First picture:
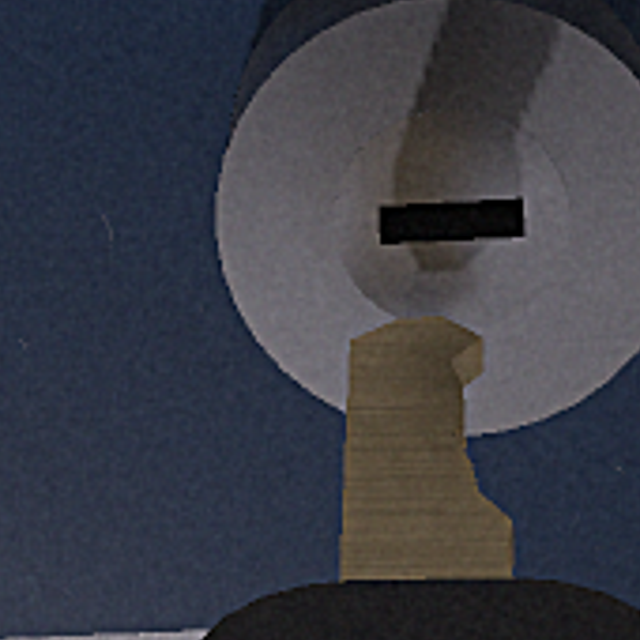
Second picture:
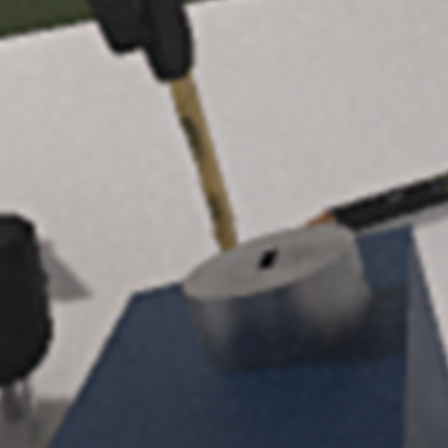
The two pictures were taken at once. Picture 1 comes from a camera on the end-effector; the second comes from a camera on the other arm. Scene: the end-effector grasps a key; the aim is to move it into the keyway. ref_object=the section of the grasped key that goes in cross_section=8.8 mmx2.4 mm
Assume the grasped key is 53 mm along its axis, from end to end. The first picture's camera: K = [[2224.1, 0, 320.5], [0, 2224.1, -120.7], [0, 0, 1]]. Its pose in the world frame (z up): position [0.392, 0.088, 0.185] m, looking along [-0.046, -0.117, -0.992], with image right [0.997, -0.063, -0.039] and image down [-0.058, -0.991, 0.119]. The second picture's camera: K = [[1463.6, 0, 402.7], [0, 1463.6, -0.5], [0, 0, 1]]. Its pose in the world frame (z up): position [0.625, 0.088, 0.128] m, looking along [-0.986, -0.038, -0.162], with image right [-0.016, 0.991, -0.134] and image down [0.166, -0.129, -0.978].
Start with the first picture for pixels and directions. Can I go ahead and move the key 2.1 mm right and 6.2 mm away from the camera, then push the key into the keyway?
No. That move goes the wrong way. Move the key 2.1 mm right and 6.2 mm towards the camera. Then guide it straight in.
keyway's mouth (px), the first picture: (451, 221)
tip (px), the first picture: (422, 334)
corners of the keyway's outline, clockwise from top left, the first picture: (377, 205), (523, 197), (525, 237), (380, 244)
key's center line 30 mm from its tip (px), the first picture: (430, 603)
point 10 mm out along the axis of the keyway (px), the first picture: (455, 287)
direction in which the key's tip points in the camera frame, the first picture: [0.03, -0.24, 0.97]
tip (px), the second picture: (229, 247)
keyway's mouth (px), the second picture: (268, 259)
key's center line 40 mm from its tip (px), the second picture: (163, 20)
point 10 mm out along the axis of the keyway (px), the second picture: (252, 203)
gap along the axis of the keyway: 3.0 mm
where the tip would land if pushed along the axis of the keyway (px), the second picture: (234, 263)
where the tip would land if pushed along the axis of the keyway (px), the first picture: (421, 314)
